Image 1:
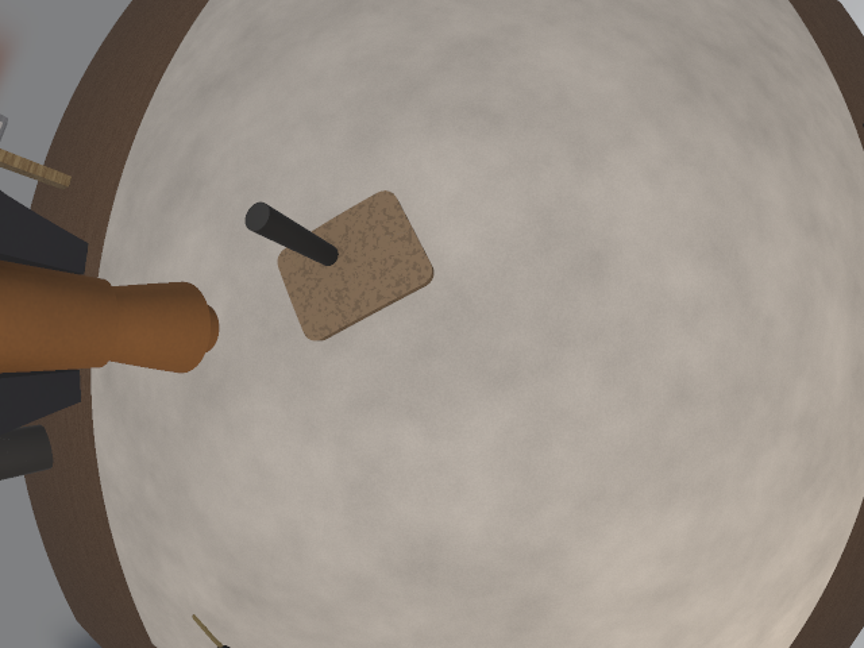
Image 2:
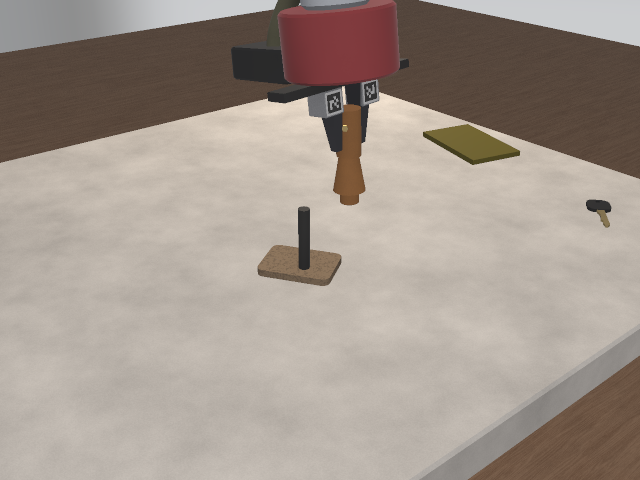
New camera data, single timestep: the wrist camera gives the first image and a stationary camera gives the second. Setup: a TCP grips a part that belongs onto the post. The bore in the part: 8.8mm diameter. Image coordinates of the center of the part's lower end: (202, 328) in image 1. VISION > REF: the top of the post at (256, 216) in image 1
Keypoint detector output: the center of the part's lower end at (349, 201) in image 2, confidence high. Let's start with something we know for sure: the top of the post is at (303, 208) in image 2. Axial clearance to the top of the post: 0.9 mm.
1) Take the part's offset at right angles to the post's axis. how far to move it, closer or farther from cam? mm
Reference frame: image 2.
closer, 10 mm
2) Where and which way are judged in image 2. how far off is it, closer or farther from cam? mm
farther, 10 mm
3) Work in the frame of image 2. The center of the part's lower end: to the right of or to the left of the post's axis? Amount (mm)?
32 mm right
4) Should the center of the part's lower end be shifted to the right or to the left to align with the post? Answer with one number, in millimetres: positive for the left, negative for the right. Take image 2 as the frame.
32
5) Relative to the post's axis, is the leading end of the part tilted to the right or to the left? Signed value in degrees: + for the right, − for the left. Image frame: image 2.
2
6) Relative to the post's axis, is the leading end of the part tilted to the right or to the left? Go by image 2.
right
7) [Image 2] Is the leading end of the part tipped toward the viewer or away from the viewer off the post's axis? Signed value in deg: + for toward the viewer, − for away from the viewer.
2
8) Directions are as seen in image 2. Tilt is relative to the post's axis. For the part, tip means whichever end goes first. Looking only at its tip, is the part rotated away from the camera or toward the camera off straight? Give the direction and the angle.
Toward the camera, 2°
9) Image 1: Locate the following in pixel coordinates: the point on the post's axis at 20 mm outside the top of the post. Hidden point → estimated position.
(207, 189)
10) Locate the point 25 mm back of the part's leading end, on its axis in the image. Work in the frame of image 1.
(132, 324)
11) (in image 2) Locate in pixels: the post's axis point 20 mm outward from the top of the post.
(303, 182)
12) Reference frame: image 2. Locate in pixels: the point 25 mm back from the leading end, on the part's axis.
(349, 168)
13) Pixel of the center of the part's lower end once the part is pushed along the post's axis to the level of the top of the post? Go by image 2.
(349, 202)
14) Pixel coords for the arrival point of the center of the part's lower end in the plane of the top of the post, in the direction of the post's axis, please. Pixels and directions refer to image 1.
(204, 328)
